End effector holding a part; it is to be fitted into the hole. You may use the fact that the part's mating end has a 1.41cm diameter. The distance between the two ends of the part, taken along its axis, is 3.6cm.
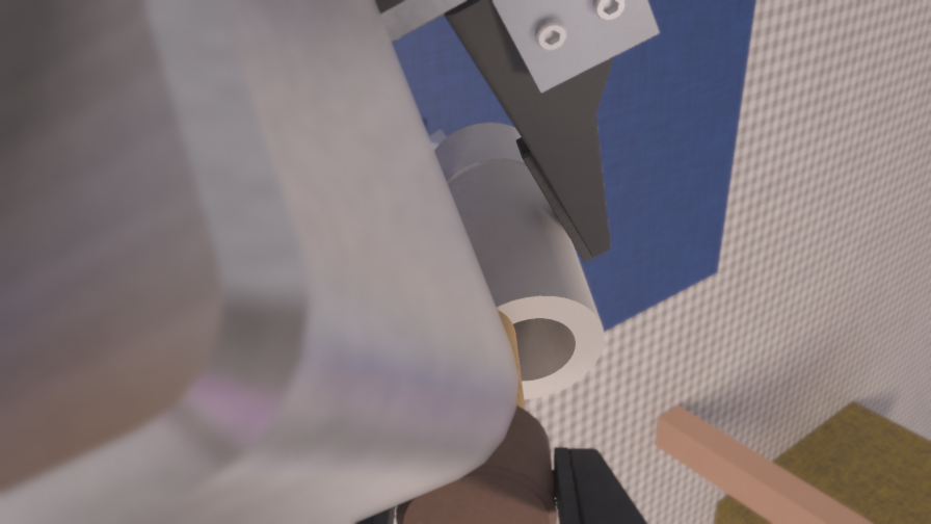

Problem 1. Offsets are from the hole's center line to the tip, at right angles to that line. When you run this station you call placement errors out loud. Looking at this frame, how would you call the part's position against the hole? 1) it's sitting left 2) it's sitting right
1
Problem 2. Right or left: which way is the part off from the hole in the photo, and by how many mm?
Left, 8.3 mm
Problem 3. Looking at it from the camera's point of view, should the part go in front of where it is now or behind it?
behind
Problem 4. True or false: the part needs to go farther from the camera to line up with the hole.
True
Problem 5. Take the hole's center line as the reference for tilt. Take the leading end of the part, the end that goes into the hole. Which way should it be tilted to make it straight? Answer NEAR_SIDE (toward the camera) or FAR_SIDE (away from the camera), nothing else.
NEAR_SIDE
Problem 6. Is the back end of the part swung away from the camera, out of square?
No
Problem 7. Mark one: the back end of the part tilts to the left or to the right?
left
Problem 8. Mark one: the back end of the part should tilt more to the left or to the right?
right
